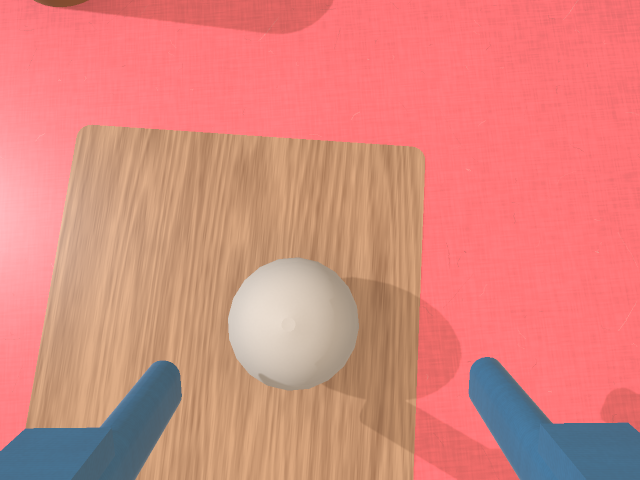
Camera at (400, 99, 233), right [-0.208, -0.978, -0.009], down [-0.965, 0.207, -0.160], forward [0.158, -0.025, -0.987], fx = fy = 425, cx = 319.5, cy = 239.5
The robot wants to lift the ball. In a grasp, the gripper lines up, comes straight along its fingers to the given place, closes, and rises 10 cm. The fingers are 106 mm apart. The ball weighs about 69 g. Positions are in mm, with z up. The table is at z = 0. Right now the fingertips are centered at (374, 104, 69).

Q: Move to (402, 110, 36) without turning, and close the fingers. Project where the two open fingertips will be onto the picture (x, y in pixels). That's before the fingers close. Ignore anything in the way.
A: (183, 310) and (414, 307)

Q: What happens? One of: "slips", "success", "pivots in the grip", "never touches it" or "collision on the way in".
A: success

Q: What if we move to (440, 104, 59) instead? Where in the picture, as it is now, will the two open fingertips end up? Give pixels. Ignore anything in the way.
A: (165, 217) and (417, 214)
